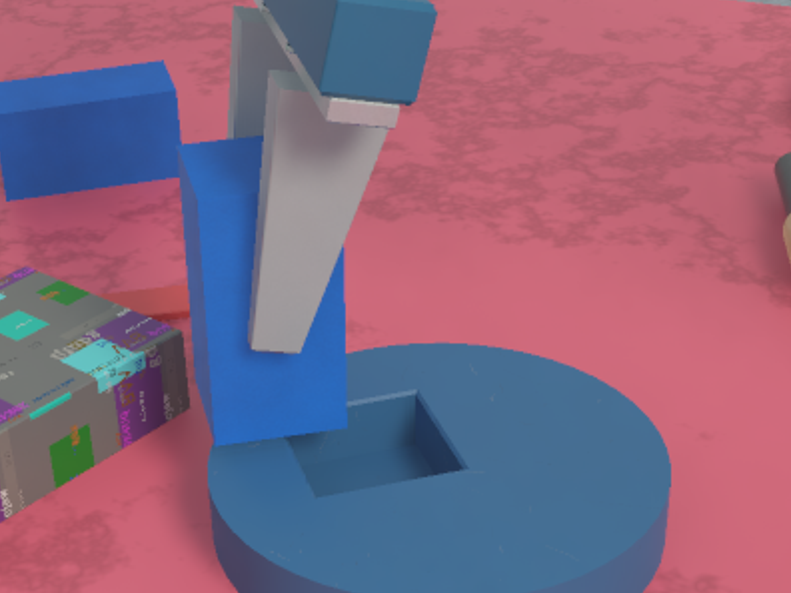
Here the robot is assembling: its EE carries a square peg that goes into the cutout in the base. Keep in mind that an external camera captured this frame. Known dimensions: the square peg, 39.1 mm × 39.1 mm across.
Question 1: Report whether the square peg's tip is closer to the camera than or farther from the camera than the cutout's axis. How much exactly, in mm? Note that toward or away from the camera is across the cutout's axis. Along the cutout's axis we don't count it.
Farther, 20.2 mm

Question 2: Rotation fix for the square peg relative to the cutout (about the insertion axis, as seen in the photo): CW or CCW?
CCW

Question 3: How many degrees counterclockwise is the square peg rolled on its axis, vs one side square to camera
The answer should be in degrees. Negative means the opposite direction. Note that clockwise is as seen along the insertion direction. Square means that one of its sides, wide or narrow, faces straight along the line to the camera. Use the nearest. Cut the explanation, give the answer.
9.3

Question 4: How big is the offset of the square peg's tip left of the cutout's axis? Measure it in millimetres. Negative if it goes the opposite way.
28.6

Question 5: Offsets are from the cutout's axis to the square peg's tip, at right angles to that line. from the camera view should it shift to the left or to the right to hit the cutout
to the right
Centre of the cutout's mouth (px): x=368, y=441
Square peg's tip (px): x=268, y=402
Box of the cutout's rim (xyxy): [277, 391, 464, 495]
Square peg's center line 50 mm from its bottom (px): x=261, y=252
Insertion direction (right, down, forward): [0.08, 0.84, 0.53]
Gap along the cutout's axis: 2.1 mm
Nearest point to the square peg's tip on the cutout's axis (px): x=367, y=435
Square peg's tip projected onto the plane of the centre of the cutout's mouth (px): x=269, y=408
